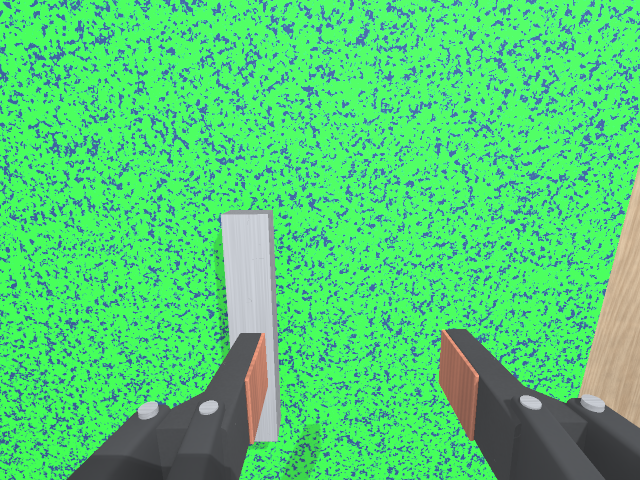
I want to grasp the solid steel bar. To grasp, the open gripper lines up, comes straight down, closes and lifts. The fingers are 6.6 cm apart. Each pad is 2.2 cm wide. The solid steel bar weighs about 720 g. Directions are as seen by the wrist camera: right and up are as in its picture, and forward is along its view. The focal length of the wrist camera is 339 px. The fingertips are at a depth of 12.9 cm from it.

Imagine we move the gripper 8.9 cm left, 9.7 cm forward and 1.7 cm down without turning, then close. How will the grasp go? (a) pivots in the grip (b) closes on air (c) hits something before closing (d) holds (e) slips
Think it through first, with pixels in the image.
Open fingertips: [156, 333] and [254, 331]
Their height above the table: 1.2 cm
Way in: a finger hits the solid steel bar at [251, 322].
Answer: c
